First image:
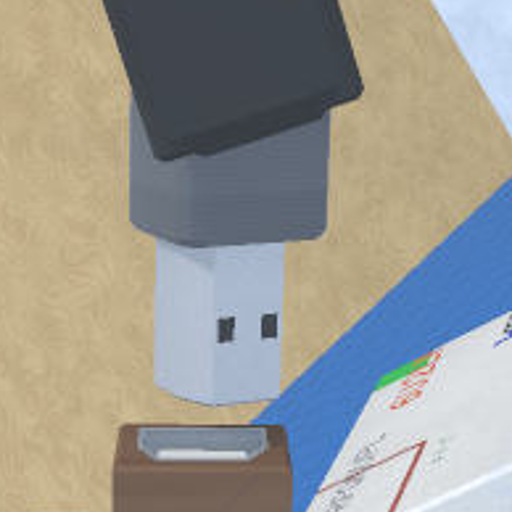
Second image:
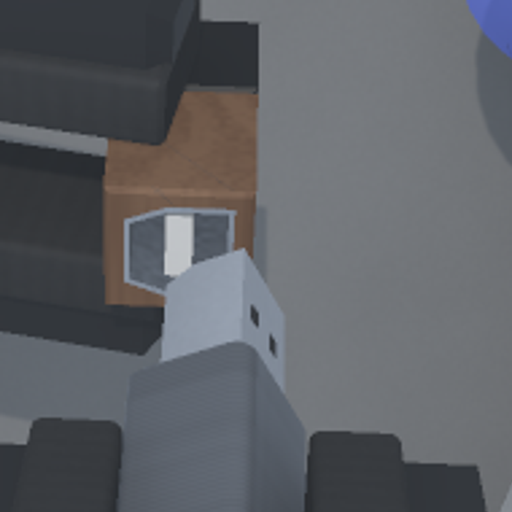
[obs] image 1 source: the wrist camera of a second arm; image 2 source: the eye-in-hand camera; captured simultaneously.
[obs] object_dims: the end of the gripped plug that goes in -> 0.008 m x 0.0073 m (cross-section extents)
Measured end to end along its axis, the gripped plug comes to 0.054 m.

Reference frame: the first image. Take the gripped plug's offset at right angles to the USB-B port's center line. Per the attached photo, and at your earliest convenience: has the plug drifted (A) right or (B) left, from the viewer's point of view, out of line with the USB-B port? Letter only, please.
A

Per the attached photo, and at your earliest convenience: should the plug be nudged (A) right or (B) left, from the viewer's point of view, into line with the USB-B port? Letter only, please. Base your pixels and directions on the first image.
B
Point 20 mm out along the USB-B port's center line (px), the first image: (203, 169)
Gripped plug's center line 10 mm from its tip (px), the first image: (226, 260)
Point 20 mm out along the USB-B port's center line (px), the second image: (167, 434)
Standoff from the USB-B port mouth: 2.9 mm
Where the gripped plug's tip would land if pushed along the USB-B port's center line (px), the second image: (223, 269)

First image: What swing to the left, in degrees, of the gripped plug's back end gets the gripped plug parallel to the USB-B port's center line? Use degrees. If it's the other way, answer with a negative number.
1

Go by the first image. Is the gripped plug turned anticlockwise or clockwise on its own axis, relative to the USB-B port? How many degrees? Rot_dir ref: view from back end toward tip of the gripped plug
Anticlockwise, 26°
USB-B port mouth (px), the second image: (178, 253)

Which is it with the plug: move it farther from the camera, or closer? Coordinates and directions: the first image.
Move it closer to the camera, 3.7 mm.

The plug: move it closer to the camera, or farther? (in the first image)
Closer
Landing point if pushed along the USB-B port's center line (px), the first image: (223, 430)
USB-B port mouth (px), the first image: (202, 444)
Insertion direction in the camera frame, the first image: [0.00, 0.96, 0.29]
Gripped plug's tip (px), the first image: (223, 392)
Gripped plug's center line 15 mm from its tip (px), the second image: (216, 432)
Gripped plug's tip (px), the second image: (223, 293)

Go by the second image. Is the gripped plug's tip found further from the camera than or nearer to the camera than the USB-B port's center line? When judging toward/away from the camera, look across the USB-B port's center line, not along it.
Further

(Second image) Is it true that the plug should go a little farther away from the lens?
No
